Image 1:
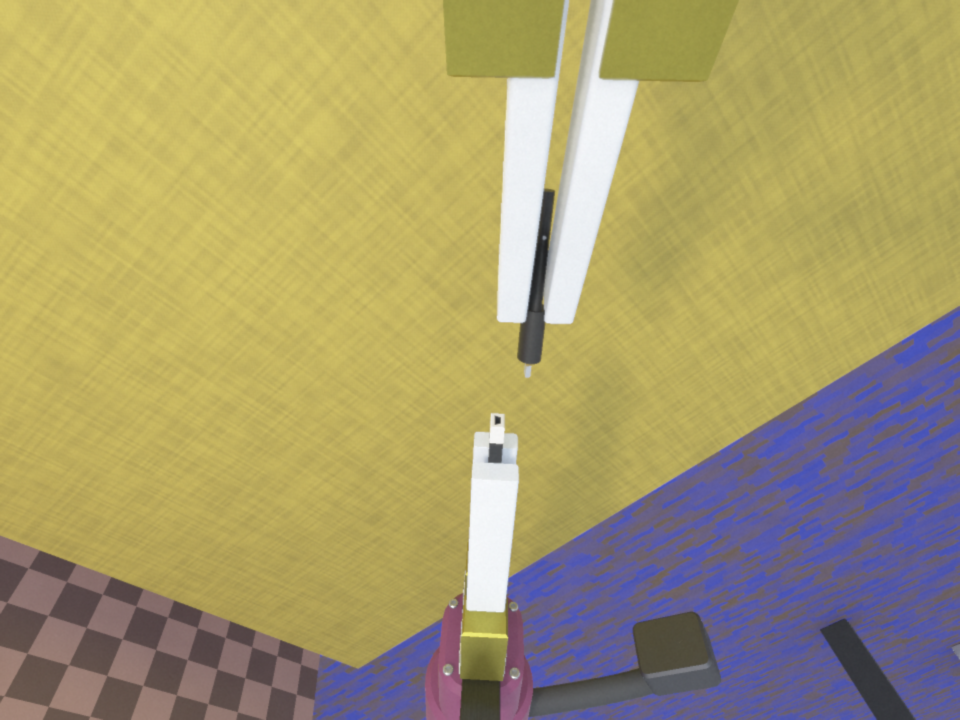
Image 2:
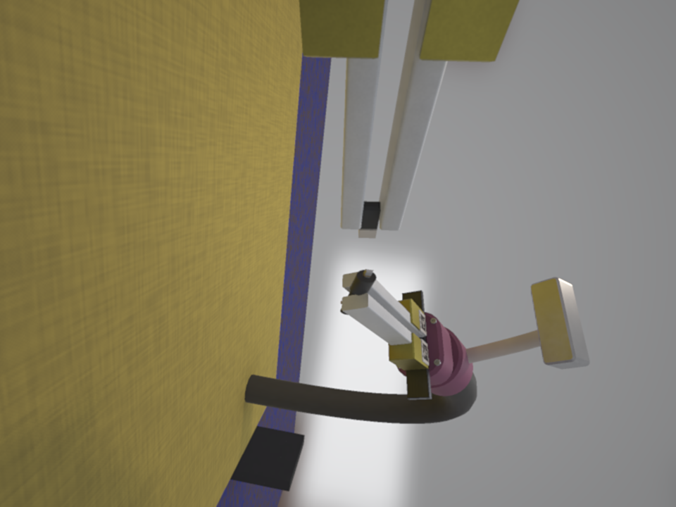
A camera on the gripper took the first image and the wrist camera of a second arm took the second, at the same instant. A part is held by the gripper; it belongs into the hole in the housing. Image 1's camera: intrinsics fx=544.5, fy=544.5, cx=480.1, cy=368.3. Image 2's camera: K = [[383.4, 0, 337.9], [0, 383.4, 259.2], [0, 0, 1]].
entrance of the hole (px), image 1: (497, 420)
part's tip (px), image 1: (527, 375)
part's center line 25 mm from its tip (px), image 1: (535, 301)
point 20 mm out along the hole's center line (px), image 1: (500, 373)
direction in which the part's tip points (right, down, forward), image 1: [-0.06, 0.91, 0.40]
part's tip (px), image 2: (369, 270)
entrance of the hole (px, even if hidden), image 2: (366, 234)
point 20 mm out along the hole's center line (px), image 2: (363, 254)
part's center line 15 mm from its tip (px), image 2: (362, 283)
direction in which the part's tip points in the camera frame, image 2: [0.19, -0.48, -0.85]
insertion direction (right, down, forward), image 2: [0.02, -0.48, -0.88]
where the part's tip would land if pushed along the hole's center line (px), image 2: (373, 249)
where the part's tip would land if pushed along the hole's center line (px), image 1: (521, 427)
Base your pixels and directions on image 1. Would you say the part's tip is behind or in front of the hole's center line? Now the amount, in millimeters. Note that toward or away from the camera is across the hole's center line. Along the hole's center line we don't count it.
3 mm in front
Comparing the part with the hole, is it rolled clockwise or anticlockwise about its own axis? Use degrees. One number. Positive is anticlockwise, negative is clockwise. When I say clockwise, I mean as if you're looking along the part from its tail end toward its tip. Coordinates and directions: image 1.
2.2
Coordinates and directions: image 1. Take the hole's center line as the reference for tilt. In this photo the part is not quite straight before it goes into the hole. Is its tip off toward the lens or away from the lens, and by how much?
Toward the lens, 10.1°
